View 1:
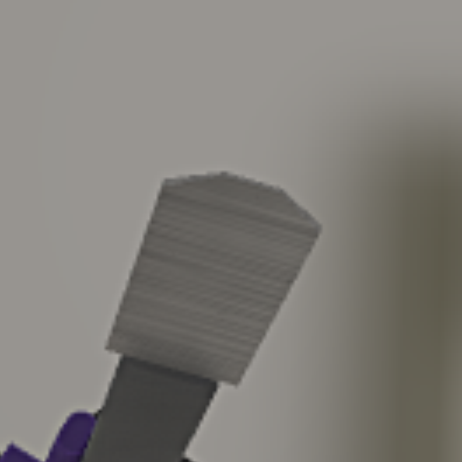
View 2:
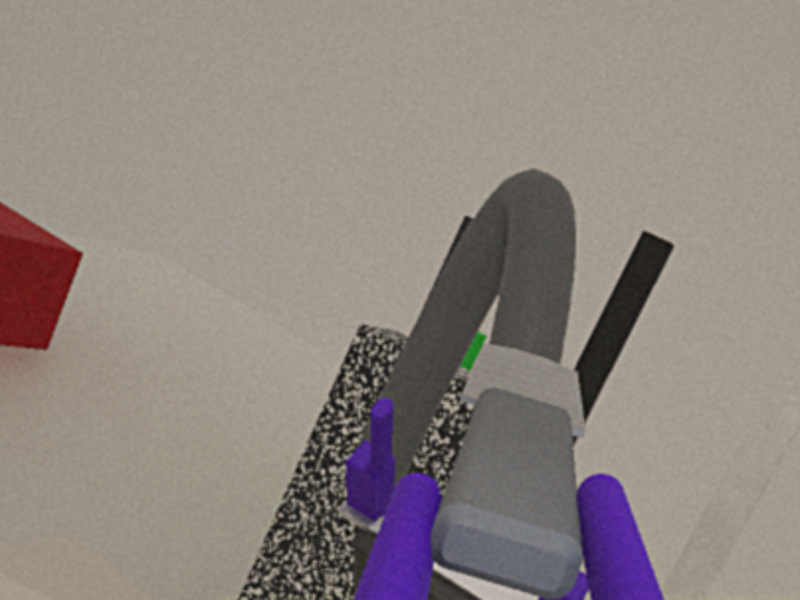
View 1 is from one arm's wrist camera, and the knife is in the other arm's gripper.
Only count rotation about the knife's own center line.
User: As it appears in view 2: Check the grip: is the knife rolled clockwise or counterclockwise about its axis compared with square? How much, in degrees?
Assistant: clockwise, 17 degrees

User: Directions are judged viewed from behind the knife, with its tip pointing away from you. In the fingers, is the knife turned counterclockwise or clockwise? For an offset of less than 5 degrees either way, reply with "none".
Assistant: clockwise

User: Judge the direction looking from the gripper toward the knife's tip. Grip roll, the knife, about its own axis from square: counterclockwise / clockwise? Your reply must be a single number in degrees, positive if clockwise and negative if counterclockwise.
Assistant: 17

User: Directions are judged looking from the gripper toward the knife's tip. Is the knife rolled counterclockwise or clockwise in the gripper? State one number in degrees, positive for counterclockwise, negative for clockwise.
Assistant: -17
